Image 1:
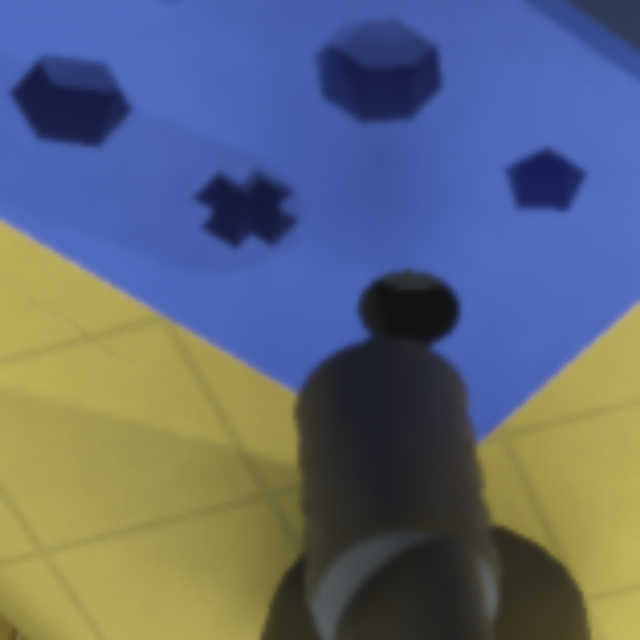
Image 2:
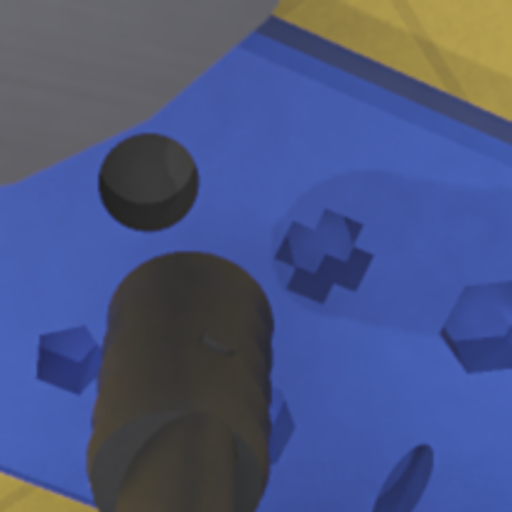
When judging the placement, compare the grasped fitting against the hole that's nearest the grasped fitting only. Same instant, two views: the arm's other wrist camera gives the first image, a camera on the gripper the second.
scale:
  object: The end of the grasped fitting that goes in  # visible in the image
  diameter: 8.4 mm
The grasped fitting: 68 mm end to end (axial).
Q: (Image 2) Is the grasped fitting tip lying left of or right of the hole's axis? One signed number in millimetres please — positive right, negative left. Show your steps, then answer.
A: Tip at (194, 277), hole at (148, 183)
Gap along the axis ≈ 11.9 mm
Pushed straight in, it lands at (188, 231)
Its miss has a component of 34.7 px right
Scale that way ≈ 10.71 px/mm
Offset = 34.7 / 10.71 = 3.2 mm
Final answer: 3.2
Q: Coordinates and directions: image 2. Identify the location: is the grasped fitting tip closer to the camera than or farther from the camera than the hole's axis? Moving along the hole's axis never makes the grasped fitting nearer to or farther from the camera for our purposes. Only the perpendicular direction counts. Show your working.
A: Image 2: tip at (194, 277), hole at (148, 183)
Image 1: tip at (375, 352), hole at (409, 309)
Let g be the gap along the axis, d the offset away from image 2's camera, and s the offset to the right in image 2
s ≈ 3.2 mm
In image 2 it looks 8.4 mm out along the axis: 0.31 g + 0.95 d - 0.03 s = 8.4
In image 1 it looks 3.7 mm out along the axis: 0.66 g - 0.75 d - 0.08 s = 3.7
Solving: g = 11.8 mm, d = 5.1 mm
Final answer: farther
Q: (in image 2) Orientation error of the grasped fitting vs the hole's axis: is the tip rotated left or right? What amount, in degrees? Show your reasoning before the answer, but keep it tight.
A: Tip at (194, 277)
30 mm back along its center line: (177, 471)
If it were straight, that would be at (211, 419)
The difference has a component of 39.5 px left
At about 13.09 px/mm, that's 39.5 / 13.09 = 3.0 mm
Its rear end leans asin(3.0 / 30) = 6° that way, so its tip points right
Final answer: right, 6°
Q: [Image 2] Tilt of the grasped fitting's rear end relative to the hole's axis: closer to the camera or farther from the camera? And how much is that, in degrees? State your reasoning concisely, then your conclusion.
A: If it were straight, the grasped fitting would be seen about 21° from end-on
It's seen about 29° from end-on
Its rear end leans 29 - 21 = 8° farther from the camera, so its tip points closer to the camera
Final answer: farther, 8°
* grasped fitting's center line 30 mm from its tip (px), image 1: (404, 588)
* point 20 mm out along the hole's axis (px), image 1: (400, 467)
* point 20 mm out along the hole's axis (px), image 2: (154, 258)
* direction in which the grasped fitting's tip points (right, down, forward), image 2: [0.07, -0.63, 0.77]
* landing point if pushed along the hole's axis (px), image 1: (381, 262)
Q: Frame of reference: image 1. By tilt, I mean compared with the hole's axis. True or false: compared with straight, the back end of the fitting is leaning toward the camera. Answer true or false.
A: true
